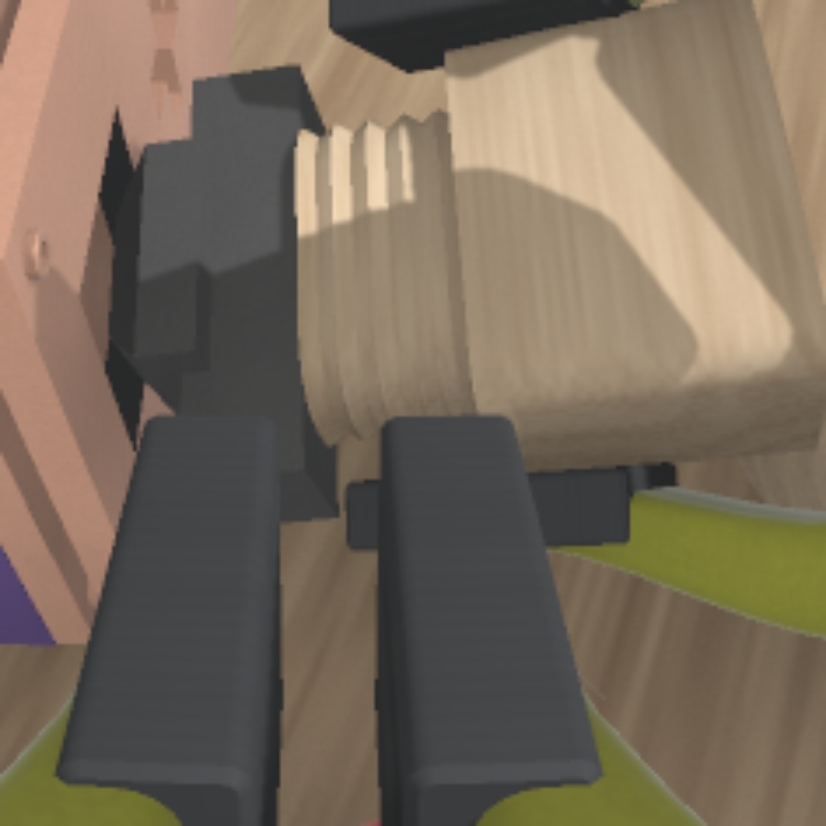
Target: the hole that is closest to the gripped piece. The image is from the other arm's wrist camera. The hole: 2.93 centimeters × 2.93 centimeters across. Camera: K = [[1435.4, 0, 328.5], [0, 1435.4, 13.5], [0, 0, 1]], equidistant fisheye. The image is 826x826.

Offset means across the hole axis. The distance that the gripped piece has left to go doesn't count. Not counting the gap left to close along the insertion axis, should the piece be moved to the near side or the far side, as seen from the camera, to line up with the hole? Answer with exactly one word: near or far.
far
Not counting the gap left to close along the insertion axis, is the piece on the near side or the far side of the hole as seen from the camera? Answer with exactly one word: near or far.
near
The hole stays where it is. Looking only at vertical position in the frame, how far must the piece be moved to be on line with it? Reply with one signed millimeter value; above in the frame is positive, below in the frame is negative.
+3 mm
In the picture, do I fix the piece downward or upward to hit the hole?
Fix it upward in the picture.
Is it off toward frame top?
No
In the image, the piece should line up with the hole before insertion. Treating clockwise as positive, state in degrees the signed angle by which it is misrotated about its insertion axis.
-13°
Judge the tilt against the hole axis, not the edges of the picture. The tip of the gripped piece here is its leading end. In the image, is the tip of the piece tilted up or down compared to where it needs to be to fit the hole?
down
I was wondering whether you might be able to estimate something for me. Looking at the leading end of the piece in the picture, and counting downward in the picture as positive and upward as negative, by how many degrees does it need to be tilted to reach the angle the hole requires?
-5°
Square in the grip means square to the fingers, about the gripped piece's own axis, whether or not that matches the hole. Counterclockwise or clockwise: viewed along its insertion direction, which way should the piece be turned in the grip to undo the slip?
It should be turned counterclockwise in the grip.
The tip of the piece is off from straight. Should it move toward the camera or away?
toward
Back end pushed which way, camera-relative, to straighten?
Away from the camera.
